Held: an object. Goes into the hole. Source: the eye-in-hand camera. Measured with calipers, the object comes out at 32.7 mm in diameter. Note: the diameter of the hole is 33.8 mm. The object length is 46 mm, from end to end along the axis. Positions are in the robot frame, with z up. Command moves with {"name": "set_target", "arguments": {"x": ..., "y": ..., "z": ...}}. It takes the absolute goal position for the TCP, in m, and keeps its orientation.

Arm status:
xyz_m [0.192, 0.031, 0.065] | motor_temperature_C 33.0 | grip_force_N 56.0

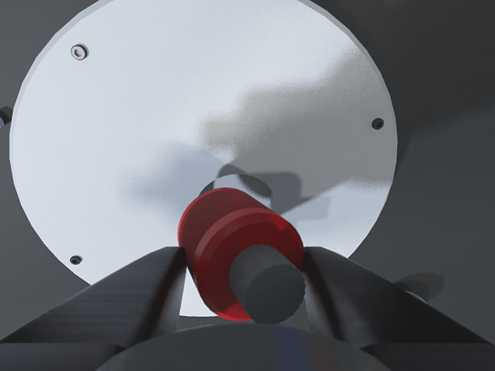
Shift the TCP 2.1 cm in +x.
{"name": "set_target", "arguments": {"x": 0.213, "y": 0.031, "z": 0.065}}
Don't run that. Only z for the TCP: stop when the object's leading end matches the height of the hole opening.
{"name": "set_target", "arguments": {"x": 0.192, "y": 0.031, "z": 0.050}}
